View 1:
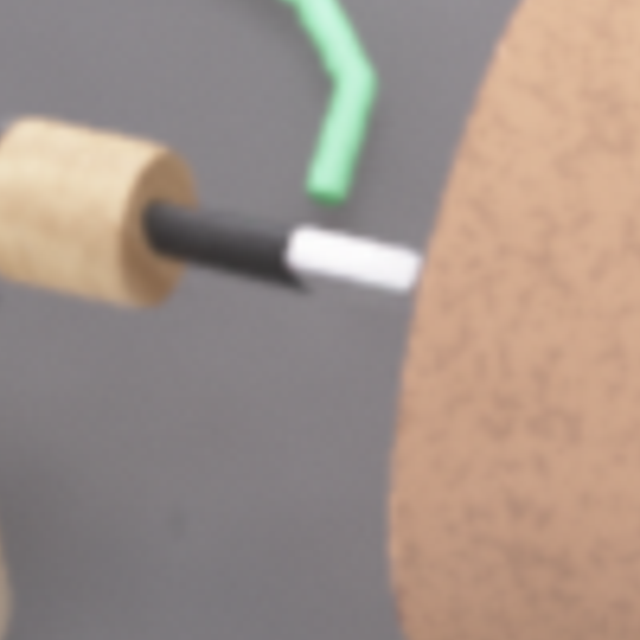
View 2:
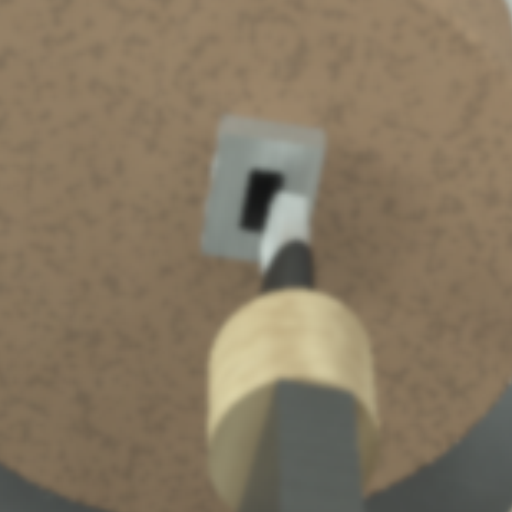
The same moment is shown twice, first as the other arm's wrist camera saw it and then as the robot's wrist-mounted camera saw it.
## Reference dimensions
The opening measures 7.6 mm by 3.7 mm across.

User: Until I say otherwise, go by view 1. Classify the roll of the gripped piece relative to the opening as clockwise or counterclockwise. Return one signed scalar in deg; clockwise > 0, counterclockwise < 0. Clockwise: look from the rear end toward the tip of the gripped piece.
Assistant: +4
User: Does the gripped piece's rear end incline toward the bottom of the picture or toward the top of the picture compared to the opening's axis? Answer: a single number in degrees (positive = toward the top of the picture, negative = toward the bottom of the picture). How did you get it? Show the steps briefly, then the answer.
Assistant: Tip at [422, 286]
30 mm back along its center line: [120, 221]
If it were straight, that would be at [121, 212]
The difference has a component of 8.8 px toward the bottom of the picture
At about 10.59 px/mm, that's 8.8 / 10.59 = 0.8 mm
Its rear end leans asin(0.8 / 30) = 2° that way, so its tip points toward the top of the picture
Answer: -2
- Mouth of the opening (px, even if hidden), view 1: [472, 274]
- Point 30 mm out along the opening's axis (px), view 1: [171, 200]
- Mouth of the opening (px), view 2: [261, 201]
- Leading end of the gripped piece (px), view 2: [284, 222]
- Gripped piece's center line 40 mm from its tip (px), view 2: [293, 456]
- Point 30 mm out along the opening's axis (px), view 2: [259, 356]
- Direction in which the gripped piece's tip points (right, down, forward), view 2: [-0.03, -0.56, 0.83]
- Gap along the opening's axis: 4.0 mm
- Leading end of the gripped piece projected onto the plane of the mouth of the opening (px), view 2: [284, 204]
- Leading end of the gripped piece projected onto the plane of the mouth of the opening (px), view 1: [463, 296]
